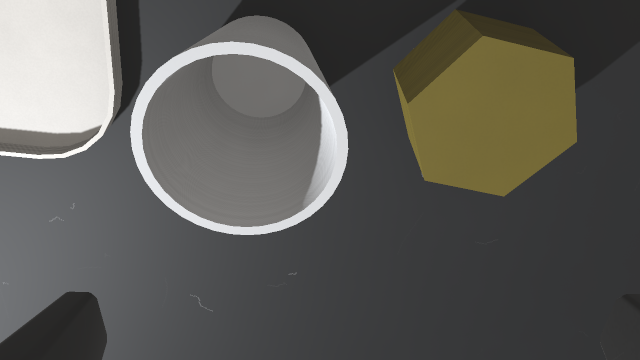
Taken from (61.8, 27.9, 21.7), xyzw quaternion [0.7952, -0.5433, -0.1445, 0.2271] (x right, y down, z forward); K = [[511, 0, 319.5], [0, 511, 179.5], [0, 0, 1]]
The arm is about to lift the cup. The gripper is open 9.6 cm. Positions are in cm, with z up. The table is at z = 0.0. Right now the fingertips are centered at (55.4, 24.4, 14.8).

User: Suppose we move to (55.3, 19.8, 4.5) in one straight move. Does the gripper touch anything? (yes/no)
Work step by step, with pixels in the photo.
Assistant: Path of the gripper's tip: (358, 317) to (446, 148)
Height above the table: 14.8 cm to 4.5 cm
After 10.0 cm, a finger hits the cup at (305, 208).
Answer: yes
